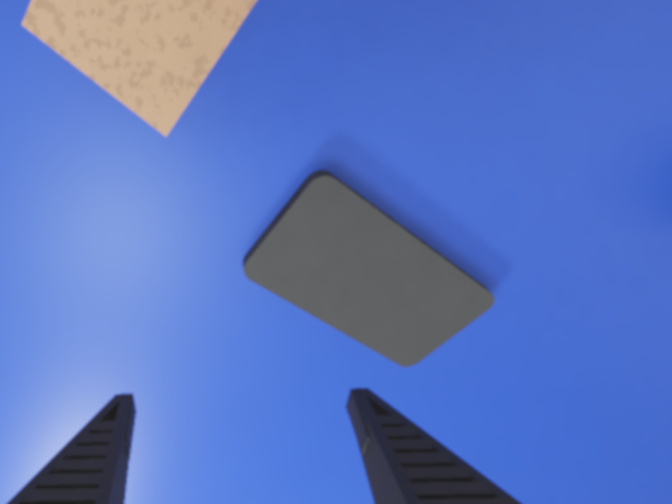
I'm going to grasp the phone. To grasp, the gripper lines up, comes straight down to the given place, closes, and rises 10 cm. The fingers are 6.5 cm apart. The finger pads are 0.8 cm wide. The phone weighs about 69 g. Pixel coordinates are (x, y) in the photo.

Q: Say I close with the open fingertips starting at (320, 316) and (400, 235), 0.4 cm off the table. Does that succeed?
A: No
